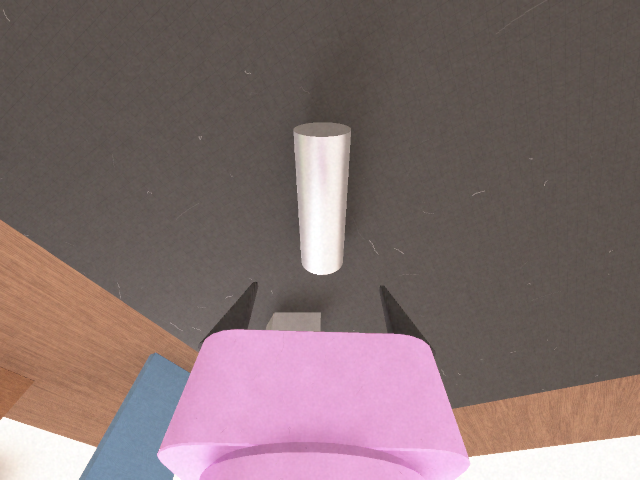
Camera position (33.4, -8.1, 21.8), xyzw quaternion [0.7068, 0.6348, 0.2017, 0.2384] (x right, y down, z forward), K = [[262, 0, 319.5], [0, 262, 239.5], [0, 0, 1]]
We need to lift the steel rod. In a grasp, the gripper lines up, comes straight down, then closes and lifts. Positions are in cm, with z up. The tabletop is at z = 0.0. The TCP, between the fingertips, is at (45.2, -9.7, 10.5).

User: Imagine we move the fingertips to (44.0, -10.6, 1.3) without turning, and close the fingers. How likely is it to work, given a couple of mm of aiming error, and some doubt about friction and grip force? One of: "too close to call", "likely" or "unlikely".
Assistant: likely

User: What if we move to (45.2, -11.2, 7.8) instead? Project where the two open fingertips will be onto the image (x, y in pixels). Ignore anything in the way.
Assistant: (245, 257) and (351, 260)

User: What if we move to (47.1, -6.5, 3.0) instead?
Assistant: (316, 235) and (401, 237)
